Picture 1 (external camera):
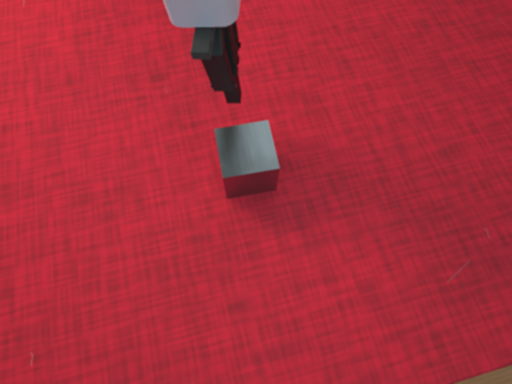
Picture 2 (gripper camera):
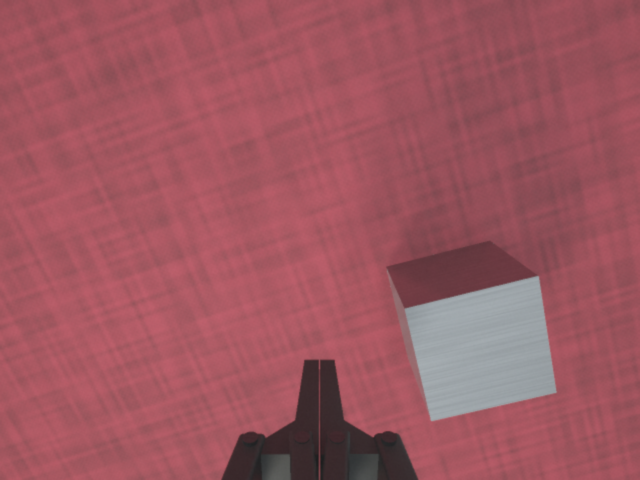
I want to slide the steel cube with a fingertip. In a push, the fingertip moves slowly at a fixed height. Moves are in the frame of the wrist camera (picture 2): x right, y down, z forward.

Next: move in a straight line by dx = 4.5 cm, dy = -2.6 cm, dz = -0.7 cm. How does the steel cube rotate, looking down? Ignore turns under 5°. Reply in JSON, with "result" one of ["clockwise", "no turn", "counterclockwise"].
{"result": "clockwise"}

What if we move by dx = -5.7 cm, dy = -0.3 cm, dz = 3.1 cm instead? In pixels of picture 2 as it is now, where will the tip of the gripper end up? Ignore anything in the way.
(192, 348)

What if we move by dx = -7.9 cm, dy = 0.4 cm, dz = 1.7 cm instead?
(132, 372)

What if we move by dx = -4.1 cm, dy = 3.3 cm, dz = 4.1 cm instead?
(232, 417)

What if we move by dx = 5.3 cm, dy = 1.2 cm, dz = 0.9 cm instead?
(451, 397)
